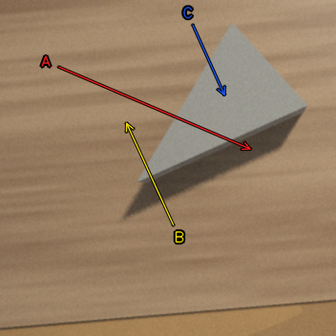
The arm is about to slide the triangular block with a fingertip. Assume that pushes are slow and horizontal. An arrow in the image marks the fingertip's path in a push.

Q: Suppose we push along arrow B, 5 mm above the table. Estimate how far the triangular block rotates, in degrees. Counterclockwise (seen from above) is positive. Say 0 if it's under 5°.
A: -37
